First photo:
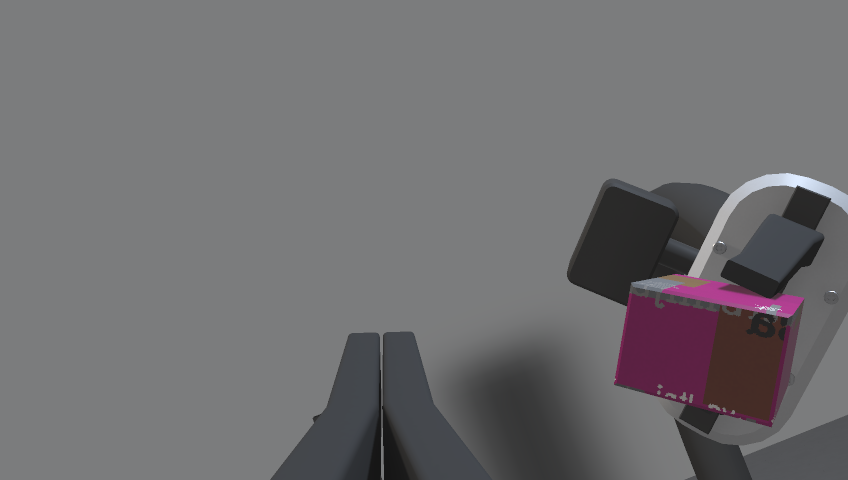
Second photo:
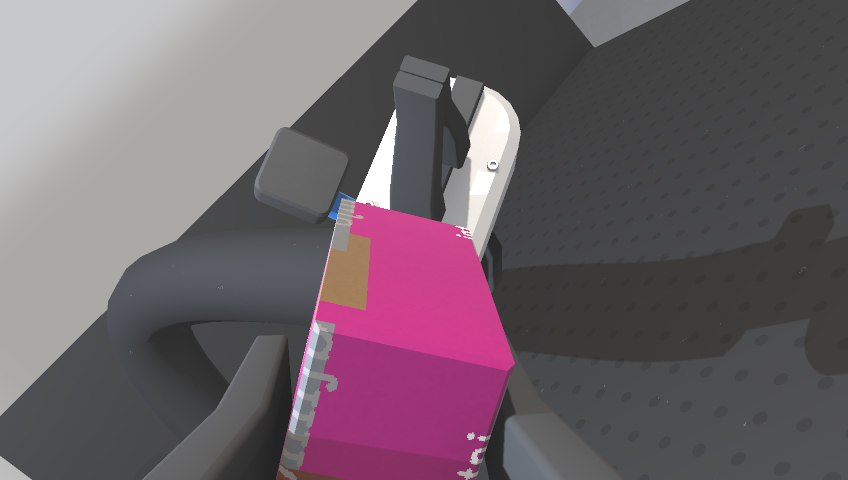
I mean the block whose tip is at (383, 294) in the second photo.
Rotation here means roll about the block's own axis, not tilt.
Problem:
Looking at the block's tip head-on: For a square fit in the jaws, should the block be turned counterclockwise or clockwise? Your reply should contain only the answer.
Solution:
Clockwise
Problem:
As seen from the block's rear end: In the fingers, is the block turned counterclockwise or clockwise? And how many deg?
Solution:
Clockwise, 15 deg
